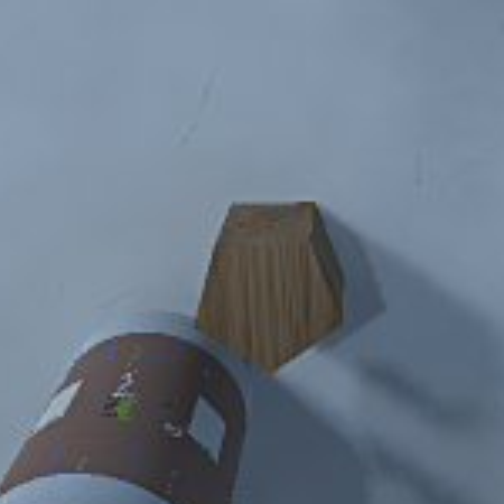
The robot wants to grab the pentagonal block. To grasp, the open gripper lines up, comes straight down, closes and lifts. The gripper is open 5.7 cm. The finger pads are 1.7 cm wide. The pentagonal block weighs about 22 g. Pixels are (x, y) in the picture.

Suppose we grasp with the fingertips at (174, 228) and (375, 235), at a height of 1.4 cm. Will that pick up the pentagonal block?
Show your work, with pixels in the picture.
Way in: clear.
The fingers overlap it by 2.0 cm from their tips.
Width at the pads: 3.2 cm
Once gripped, the pads press on it about 20° from head-on.
Weight: about 22 g
Center of mass: (271, 279), 1.3 cm horizontally from the middle of where it's gripped
The pads can hold that.
Answer: Yes.
